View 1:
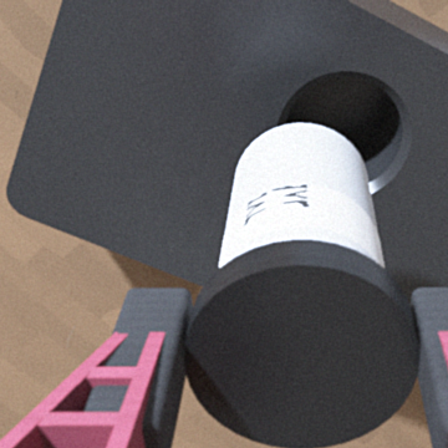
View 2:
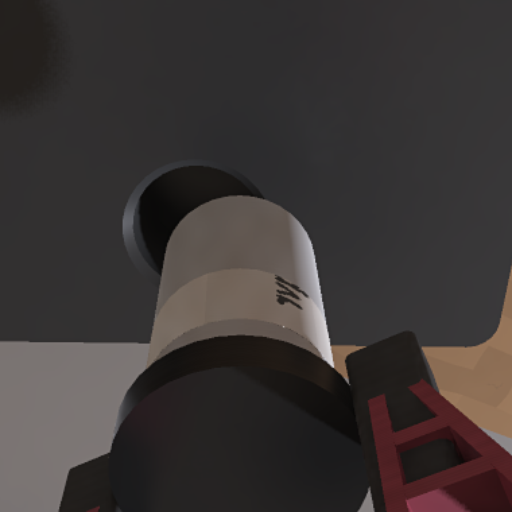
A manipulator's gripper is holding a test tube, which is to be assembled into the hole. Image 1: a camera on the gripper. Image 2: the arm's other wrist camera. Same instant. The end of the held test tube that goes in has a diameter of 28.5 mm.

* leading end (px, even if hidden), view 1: (301, 185)
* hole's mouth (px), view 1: (343, 139)
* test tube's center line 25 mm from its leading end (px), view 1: (301, 243)
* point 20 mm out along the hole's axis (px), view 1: (350, 174)
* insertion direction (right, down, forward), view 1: [-0.02, -0.57, 0.82]
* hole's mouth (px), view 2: (198, 233)
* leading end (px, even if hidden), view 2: (239, 264)
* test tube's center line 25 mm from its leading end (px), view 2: (240, 332)
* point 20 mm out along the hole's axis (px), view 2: (192, 275)
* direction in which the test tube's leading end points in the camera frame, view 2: [-0.02, -0.57, 0.82]
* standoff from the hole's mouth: 25 mm
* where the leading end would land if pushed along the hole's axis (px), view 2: (242, 212)
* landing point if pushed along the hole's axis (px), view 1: (299, 139)

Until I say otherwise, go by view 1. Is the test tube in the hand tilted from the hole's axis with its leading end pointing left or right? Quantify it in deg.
right, 1.0 degrees

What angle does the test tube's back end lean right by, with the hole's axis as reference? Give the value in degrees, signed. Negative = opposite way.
-1.0

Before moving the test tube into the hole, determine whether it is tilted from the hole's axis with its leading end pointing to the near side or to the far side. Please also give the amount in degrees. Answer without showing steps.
far side, 1.0 degrees

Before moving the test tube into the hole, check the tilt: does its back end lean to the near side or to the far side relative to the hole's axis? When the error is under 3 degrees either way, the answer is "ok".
ok

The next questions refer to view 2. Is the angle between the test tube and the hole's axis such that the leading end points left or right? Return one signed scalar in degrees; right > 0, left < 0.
-1.4

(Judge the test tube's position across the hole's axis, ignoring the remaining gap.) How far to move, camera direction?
6 mm away from the camera.

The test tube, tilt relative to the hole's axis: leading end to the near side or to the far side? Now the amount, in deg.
near side, 0.1 degrees
